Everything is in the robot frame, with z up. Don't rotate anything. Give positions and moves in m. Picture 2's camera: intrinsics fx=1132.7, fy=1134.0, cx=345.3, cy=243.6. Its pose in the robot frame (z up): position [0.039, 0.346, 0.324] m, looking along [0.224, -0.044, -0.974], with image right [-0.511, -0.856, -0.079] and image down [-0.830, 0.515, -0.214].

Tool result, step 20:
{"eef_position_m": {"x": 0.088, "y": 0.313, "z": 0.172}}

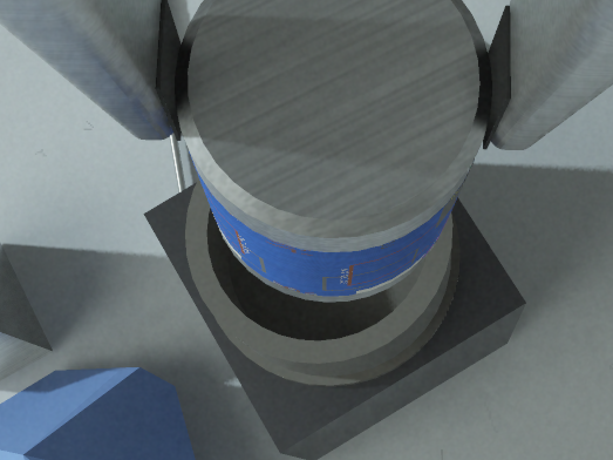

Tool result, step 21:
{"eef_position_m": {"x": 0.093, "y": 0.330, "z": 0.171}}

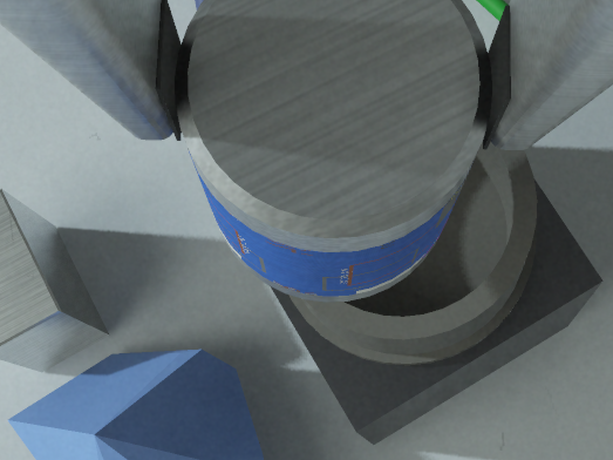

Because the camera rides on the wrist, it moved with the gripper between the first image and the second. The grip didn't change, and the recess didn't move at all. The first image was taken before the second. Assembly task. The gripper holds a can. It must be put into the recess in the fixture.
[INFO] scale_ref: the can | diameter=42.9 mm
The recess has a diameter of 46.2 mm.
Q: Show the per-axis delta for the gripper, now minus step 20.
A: {"x": 0.005, "y": 0.017, "z": -0.001}
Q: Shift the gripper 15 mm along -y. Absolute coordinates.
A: {"x": 0.093, "y": 0.315, "z": 0.171}
